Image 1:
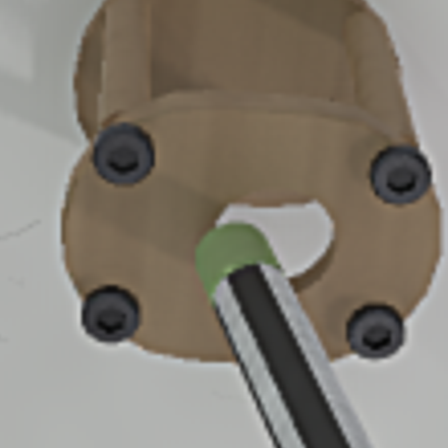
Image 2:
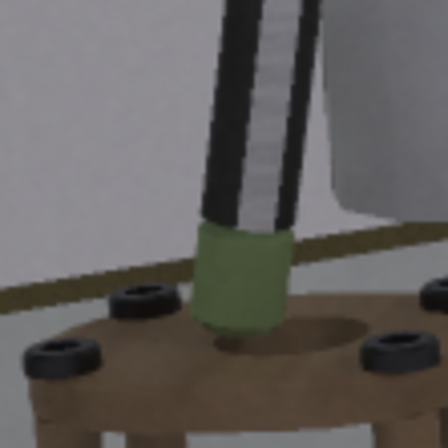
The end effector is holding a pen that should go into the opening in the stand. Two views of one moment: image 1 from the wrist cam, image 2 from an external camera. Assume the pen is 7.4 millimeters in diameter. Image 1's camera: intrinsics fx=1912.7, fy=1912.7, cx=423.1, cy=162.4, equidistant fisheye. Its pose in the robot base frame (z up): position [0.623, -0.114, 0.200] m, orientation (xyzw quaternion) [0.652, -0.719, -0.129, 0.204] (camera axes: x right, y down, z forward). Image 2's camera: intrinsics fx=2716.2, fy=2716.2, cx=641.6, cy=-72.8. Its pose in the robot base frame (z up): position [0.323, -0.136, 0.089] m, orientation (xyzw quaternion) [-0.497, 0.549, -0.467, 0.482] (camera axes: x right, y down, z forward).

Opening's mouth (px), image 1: [273, 244]
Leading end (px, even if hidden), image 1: [229, 250]
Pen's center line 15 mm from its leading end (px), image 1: [269, 333]
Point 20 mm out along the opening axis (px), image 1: [287, 354]
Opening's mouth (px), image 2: [291, 335]
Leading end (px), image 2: [235, 326]
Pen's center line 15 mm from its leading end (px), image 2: [257, 140]
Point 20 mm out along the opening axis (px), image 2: [271, 82]
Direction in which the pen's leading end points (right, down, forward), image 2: [-0.13, 0.98, 0.14]
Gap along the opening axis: 0.9 mm
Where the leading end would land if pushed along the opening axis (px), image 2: [236, 338]
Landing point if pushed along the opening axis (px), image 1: [229, 245]
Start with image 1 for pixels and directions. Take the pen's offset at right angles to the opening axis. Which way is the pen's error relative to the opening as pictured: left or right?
Left
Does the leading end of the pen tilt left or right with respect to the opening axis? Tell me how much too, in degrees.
11.4 degrees left
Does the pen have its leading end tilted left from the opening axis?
Yes
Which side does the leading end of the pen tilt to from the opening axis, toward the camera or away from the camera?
Toward
